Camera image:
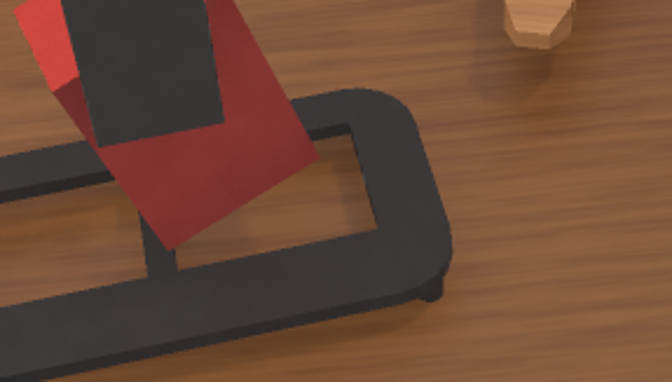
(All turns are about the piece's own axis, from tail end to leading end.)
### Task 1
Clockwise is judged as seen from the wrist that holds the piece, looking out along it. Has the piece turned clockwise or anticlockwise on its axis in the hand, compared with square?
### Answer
Anticlockwise

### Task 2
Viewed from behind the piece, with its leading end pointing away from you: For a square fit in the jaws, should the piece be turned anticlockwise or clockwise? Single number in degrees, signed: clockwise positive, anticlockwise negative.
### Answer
14

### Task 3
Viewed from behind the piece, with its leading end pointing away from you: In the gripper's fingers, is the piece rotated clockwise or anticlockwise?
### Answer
Anticlockwise

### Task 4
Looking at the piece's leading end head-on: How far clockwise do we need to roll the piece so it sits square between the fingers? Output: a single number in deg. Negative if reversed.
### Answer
-14
